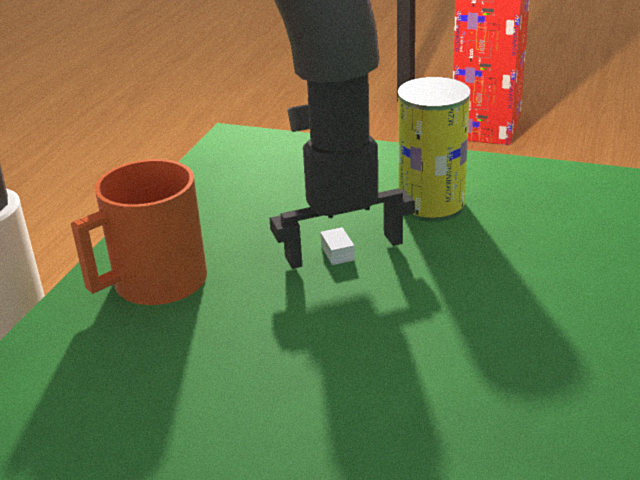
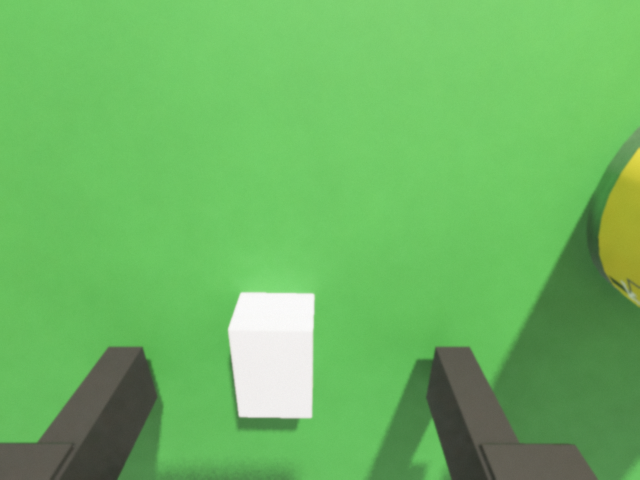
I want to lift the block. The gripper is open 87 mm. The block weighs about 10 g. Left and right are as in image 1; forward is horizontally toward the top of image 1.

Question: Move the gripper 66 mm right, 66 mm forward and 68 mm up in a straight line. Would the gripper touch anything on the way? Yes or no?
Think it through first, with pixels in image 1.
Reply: Path of the gripper's tip: (344, 250) to (410, 148)
Height above the table: 7 mm to 75 mm
After 43 mm, a finger hits the can at (428, 160).
Answer: Yes
